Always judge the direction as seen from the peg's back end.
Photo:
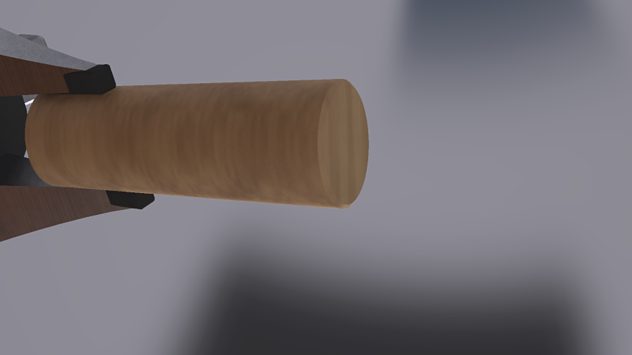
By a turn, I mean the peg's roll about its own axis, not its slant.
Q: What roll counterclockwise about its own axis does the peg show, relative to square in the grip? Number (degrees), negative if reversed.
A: 20

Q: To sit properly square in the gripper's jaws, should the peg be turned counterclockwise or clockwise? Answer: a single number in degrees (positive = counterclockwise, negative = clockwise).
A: -20
